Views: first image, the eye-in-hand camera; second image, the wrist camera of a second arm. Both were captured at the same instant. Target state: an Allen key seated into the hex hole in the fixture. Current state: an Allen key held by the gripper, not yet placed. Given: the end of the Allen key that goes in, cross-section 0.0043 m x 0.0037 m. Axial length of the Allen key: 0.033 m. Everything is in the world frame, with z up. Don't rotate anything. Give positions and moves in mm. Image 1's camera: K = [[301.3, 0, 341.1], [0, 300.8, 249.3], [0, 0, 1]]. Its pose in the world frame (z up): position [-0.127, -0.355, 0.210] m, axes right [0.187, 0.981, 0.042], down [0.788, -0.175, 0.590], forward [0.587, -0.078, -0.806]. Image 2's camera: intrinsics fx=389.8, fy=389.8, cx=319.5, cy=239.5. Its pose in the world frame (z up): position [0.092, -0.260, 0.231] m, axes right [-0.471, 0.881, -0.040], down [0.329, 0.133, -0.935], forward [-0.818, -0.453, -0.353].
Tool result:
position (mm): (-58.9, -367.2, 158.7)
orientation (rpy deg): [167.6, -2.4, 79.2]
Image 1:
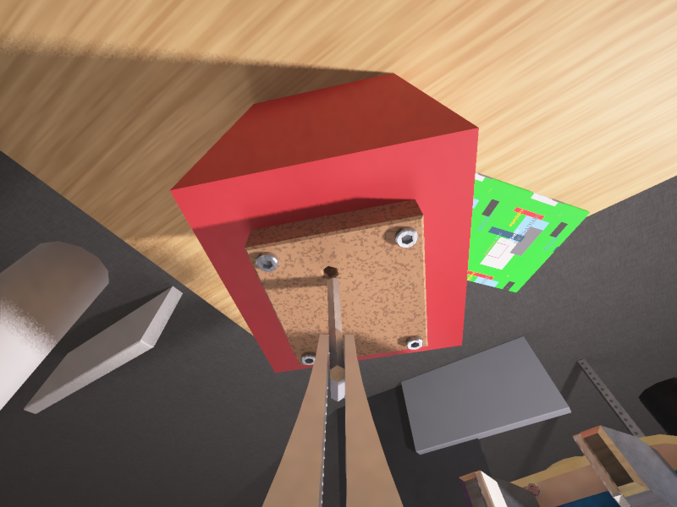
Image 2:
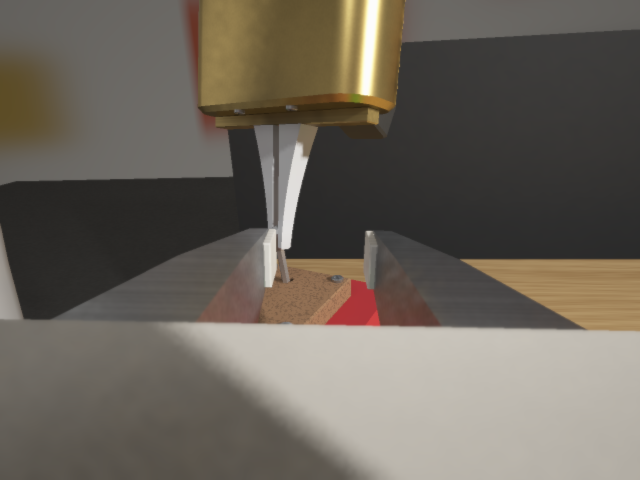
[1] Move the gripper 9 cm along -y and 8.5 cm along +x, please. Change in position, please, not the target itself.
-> (85.0, -90.0, 0.0)

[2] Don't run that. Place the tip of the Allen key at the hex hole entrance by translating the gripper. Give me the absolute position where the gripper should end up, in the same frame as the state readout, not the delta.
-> (-62.3, -367.5, 158.3)
